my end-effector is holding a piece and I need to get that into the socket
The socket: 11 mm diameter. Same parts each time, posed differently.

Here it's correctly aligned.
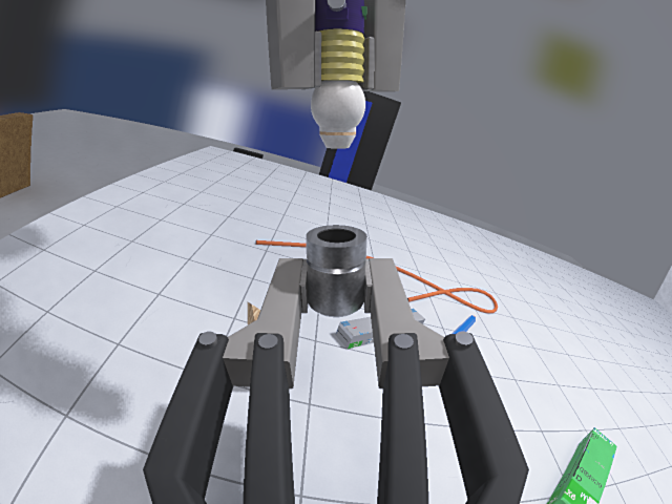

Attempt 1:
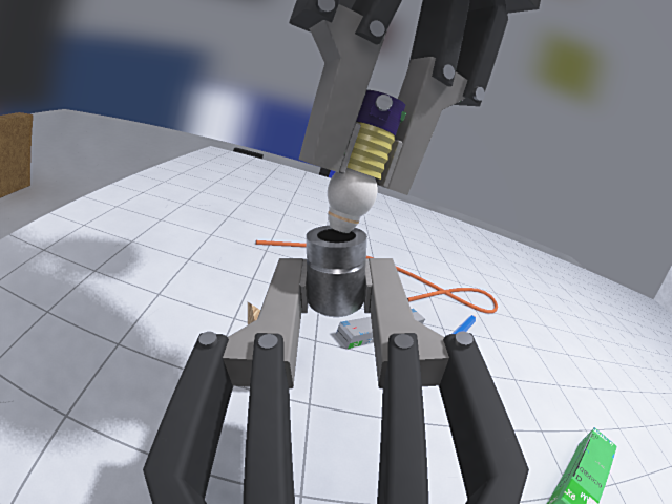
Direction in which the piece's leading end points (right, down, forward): [-0.31, 0.92, 0.25]

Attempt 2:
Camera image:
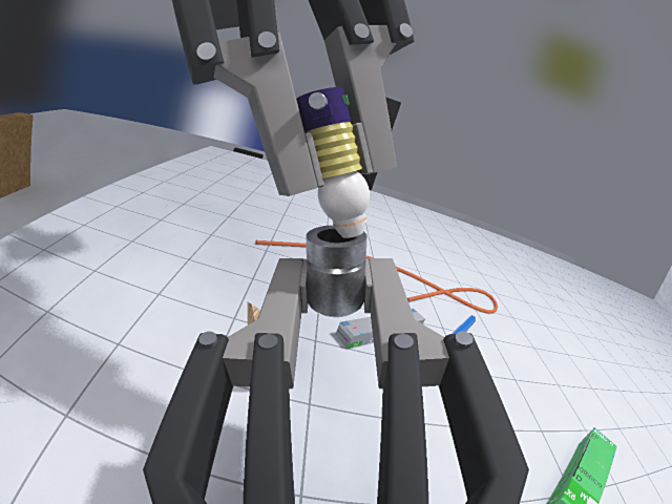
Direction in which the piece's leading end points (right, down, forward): [0.23, 0.93, 0.29]

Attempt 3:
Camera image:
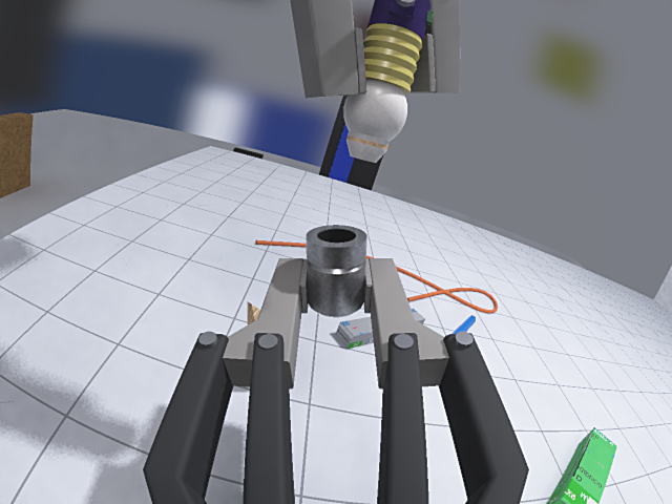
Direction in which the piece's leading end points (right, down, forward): [-0.23, 0.92, 0.32]
